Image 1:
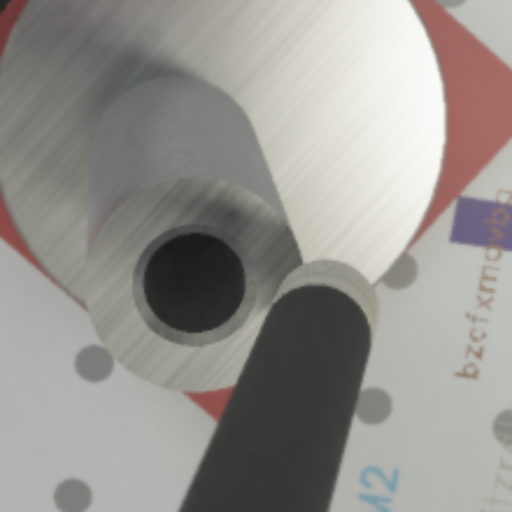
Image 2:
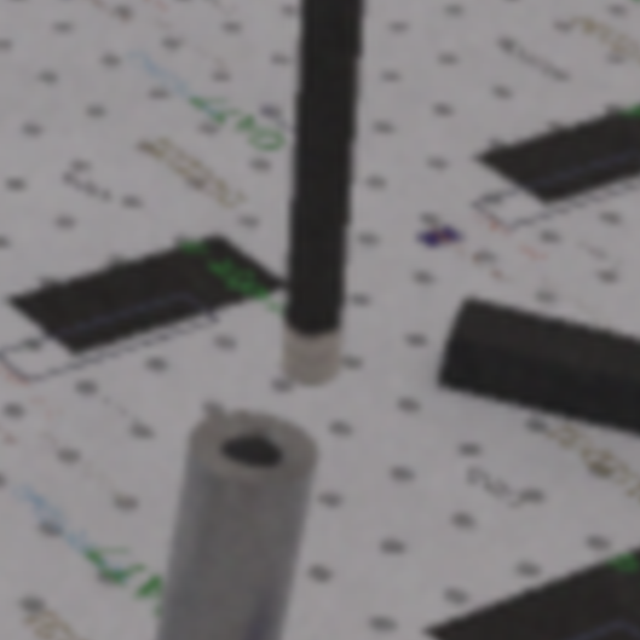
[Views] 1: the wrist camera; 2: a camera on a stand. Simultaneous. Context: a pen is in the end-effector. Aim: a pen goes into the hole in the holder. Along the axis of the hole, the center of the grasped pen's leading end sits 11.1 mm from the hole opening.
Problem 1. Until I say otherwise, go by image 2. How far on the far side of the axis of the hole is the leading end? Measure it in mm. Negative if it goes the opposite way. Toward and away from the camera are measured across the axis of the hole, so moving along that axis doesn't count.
10.9
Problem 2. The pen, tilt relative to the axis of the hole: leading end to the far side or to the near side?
far side
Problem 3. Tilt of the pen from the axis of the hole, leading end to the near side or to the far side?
far side
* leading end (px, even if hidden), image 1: (327, 307)
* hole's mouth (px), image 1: (195, 285)
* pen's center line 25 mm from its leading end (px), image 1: (305, 371)
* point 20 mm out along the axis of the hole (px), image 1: (202, 331)
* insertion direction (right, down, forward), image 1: [0.02, -0.20, 0.98]
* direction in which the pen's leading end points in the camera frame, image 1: [0.20, -0.19, 0.96]
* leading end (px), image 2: (310, 371)
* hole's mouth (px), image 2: (253, 446)
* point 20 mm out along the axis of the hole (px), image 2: (271, 353)
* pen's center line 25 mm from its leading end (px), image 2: (316, 262)
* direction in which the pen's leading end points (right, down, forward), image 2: [0.08, 0.69, 0.72]
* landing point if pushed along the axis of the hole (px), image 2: (300, 422)
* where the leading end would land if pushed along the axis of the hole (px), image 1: (317, 283)
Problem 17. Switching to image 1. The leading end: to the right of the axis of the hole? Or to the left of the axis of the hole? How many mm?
13.3 mm right
